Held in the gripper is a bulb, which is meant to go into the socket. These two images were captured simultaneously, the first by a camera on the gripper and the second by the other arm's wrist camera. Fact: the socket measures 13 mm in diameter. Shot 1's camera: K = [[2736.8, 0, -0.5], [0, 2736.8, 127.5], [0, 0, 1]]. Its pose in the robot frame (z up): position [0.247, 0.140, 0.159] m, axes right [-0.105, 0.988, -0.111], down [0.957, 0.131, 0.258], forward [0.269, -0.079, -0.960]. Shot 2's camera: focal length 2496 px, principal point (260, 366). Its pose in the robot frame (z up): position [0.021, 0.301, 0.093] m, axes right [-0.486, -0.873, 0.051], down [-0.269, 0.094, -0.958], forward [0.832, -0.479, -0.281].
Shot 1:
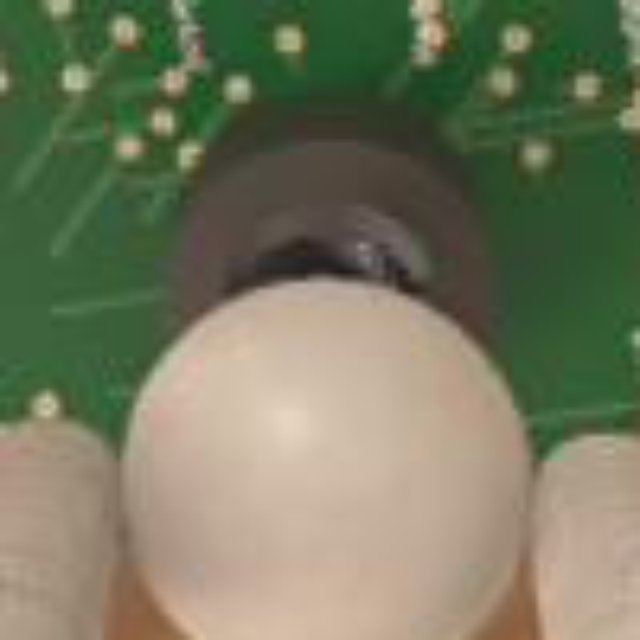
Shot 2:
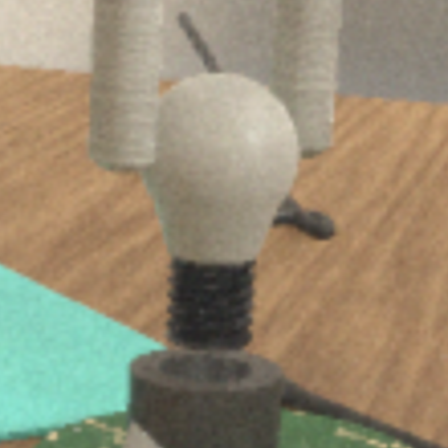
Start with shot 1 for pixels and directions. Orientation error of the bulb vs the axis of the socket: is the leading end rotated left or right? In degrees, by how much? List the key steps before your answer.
Leading end at (327, 322)
30 mm back along its center line: (324, 521)
If it were straight, that would be at (329, 520)
The difference has a component of 5.2 px left
At about 20.41 px/mm, that's 5.2 / 20.41 = 0.3 mm
Its back end leans asin(0.3 / 30) = 1° that way, so its leading end points right
=> 1° right
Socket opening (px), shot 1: (330, 301)
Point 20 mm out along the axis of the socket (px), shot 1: (332, 419)
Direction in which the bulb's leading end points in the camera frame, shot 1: [0.12, -0.26, 0.96]
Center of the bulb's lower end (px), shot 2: (208, 340)
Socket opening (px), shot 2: (205, 368)
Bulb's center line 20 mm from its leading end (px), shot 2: (216, 192)
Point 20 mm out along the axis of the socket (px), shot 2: (212, 221)
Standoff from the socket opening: 3.9 mm
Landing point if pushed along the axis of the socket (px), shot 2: (207, 368)
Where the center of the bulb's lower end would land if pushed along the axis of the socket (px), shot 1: (326, 301)

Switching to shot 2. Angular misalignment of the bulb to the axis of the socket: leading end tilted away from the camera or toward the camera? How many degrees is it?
0°
